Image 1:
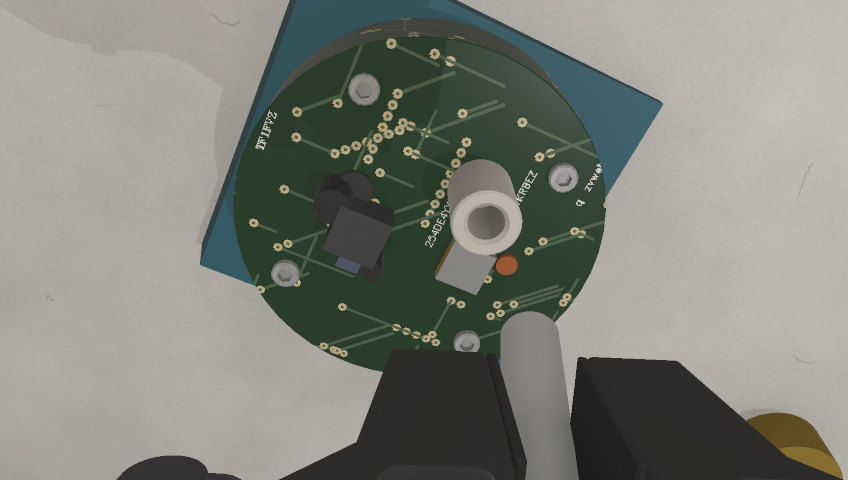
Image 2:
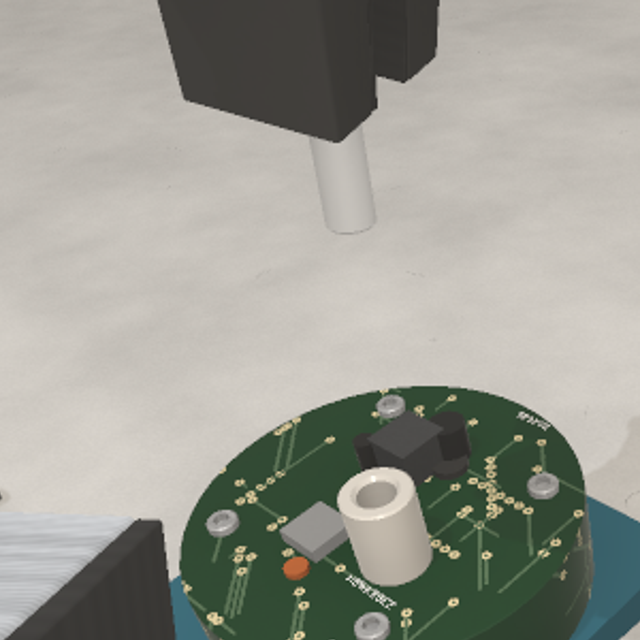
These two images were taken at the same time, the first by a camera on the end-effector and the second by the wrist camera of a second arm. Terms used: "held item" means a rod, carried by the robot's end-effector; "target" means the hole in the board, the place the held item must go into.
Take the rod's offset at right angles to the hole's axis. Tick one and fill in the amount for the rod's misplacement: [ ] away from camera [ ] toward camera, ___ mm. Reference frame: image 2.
Toward camera, 5 mm

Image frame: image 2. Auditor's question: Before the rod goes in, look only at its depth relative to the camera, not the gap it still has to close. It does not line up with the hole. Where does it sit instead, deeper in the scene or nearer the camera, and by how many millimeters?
Nearer the camera, 5 mm

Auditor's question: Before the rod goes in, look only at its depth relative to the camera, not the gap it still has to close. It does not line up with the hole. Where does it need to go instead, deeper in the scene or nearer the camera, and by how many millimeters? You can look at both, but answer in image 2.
Deeper in the scene, 5 mm

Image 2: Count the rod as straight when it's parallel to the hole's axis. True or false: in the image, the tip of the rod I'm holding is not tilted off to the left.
False

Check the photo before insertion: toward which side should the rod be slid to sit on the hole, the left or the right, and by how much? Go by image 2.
The left, 7 mm

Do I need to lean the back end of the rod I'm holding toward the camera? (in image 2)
Yes.
